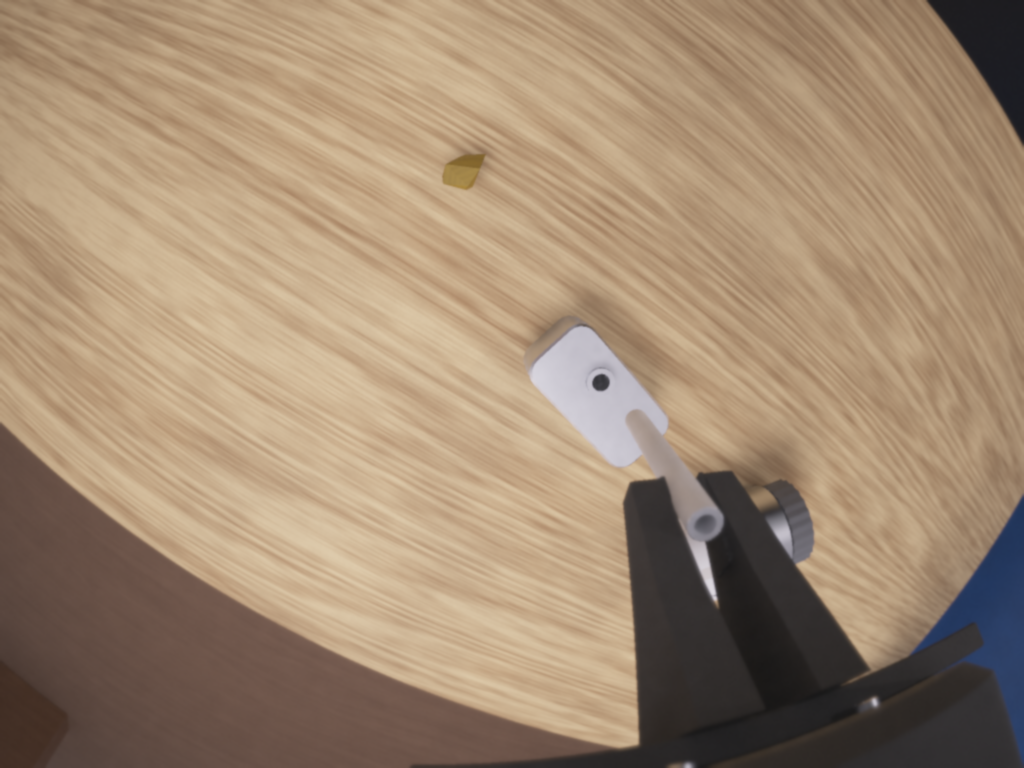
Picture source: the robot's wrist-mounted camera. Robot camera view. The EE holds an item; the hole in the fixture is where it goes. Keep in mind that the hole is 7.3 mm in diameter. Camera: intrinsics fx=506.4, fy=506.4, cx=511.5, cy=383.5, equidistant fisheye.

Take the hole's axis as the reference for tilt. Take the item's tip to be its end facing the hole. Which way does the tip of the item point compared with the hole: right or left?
Right
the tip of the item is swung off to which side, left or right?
right
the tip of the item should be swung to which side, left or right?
left
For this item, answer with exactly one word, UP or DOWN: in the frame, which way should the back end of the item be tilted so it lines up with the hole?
DOWN
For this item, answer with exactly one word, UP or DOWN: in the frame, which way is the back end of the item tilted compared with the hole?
UP
